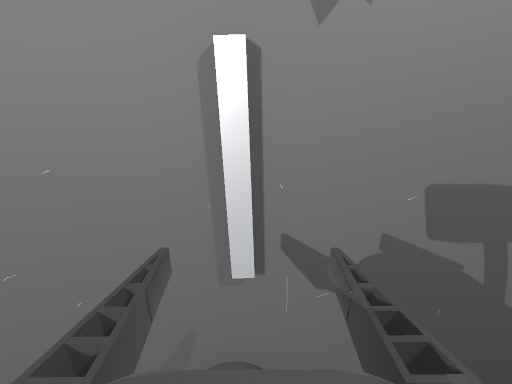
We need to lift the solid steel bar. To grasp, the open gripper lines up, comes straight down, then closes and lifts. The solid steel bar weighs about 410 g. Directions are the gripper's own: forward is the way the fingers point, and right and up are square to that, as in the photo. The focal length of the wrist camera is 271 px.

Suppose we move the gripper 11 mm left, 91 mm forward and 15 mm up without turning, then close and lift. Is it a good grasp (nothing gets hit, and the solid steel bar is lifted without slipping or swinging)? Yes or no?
Yes

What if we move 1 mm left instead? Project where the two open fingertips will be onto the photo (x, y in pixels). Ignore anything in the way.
[168, 260] and [326, 260]

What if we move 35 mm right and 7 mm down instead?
[241, 271] and [395, 271]

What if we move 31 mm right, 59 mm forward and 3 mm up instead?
[238, 203] and [351, 203]

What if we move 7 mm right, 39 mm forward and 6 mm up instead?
[198, 212] and [324, 213]

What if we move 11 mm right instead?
[194, 260] and [351, 260]

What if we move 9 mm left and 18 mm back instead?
[136, 286] and [318, 286]
